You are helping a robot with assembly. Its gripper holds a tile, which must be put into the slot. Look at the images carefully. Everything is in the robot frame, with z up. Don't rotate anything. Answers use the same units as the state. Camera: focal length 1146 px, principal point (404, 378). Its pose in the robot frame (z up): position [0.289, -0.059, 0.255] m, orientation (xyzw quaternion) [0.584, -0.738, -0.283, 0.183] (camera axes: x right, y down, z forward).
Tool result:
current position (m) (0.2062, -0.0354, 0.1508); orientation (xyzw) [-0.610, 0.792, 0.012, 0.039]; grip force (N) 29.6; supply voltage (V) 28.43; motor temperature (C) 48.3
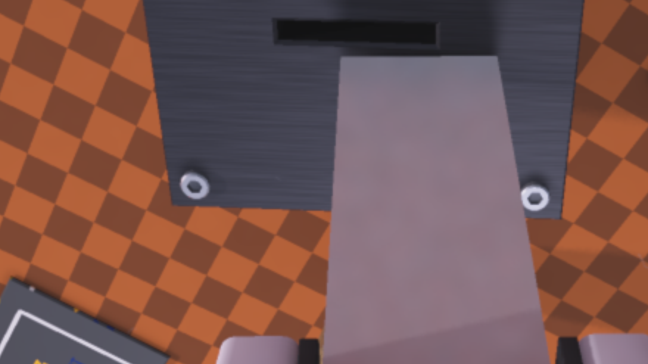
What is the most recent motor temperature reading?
48.3 C
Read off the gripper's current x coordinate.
0.2062
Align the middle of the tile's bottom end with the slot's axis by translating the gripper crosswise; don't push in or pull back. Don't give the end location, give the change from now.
(0.0074, 0.0094, 0.0000)
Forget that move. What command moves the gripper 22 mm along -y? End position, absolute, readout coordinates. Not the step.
(0.2062, -0.0574, 0.1508)
